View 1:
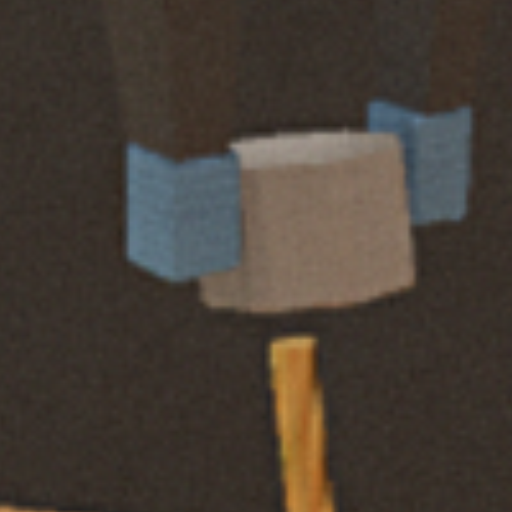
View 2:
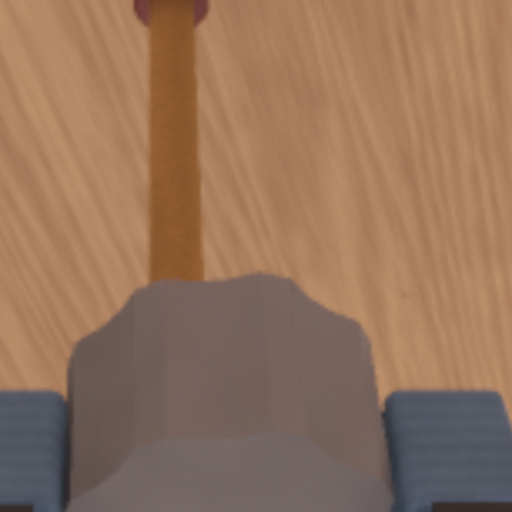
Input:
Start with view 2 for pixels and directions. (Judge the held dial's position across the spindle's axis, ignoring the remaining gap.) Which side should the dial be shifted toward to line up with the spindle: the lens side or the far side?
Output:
the far side

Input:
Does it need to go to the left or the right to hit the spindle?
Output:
left
